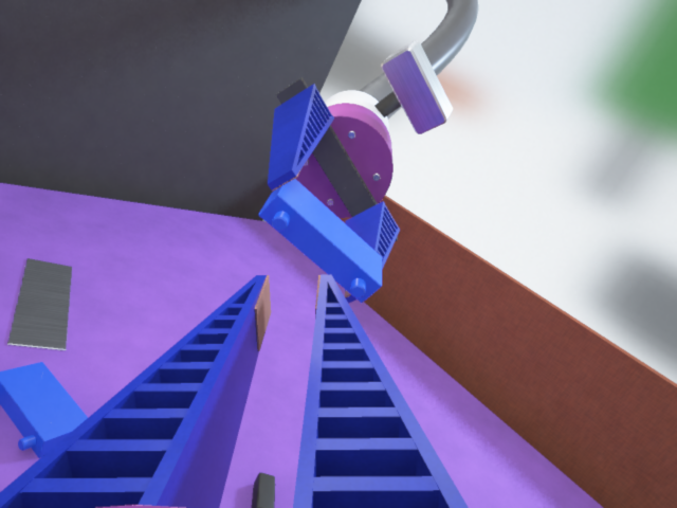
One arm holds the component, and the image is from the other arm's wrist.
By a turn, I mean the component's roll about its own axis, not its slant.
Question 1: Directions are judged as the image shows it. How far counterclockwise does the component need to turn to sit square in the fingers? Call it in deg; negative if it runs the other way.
-16
